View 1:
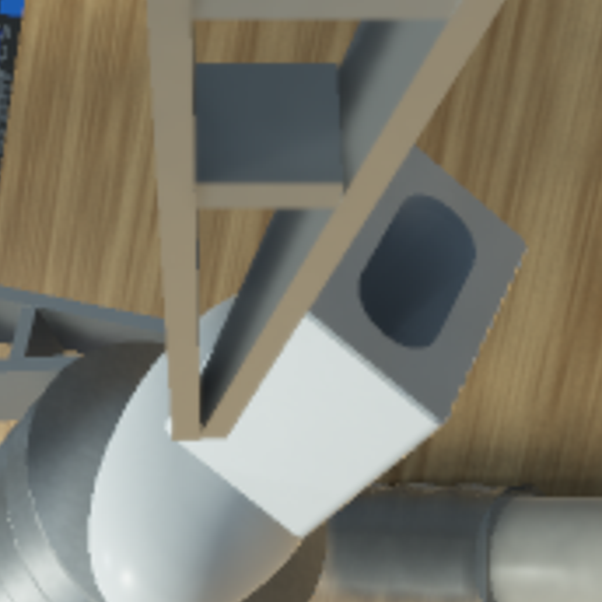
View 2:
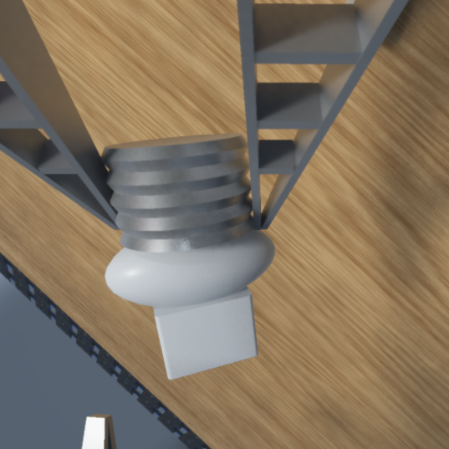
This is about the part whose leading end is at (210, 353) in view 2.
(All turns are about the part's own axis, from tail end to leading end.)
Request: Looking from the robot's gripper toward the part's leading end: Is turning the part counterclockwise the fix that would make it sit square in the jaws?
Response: No

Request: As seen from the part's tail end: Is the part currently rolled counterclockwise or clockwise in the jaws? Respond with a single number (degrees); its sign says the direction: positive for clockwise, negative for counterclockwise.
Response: -19

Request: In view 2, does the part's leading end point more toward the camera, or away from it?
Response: Away
